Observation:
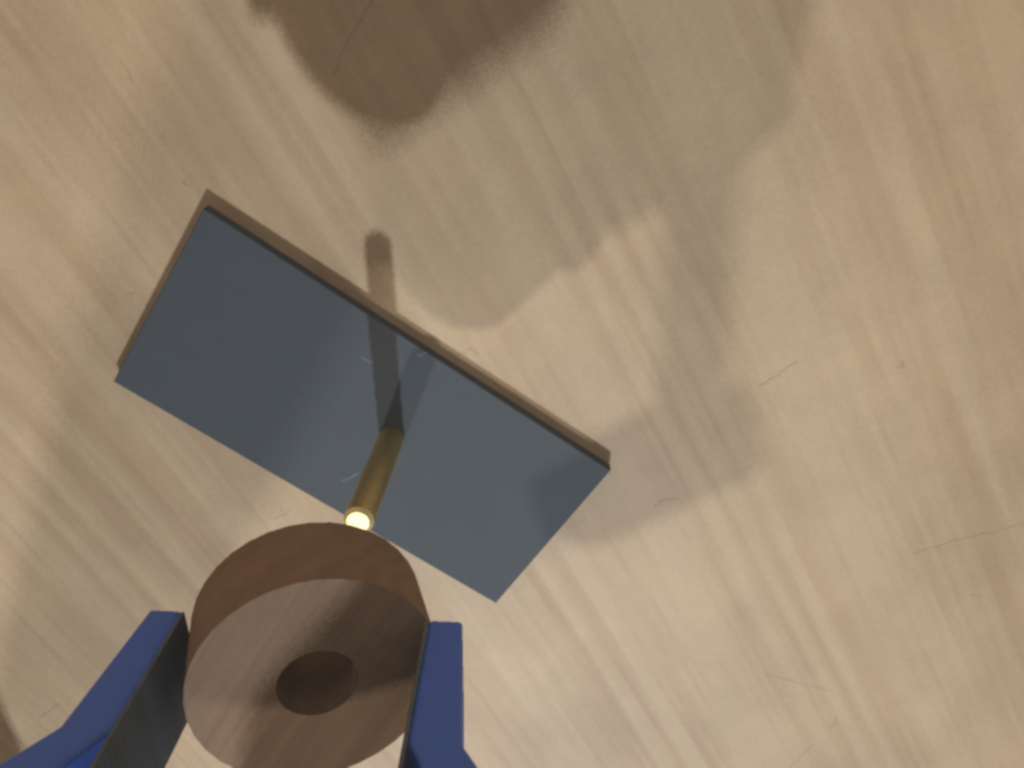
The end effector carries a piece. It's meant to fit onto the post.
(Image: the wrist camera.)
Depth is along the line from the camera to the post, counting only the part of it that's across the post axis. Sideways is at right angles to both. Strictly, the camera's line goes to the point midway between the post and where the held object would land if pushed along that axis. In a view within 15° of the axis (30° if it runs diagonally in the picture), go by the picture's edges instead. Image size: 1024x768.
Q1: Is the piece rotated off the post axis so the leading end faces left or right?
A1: Left

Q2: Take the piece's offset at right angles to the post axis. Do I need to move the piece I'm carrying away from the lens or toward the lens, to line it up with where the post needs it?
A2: I need to move it away from the lens.

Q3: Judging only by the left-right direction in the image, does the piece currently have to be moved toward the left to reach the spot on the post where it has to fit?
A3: No

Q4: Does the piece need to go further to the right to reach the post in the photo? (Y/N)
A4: Y

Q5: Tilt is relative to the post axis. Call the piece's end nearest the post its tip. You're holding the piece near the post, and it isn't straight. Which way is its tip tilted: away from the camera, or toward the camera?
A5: away

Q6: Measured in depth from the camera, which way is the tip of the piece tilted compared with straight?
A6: Away from the camera
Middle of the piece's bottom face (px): (310, 617)
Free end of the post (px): (357, 522)
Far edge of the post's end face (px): (354, 530)
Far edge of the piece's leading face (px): (280, 704)
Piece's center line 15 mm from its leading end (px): (317, 680)
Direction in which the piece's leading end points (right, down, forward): [-0.30, -0.37, 0.88]
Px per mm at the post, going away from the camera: 4.0
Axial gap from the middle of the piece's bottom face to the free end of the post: 34.0 mm
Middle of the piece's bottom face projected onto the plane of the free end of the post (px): (356, 507)
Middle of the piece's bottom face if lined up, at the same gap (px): (313, 634)
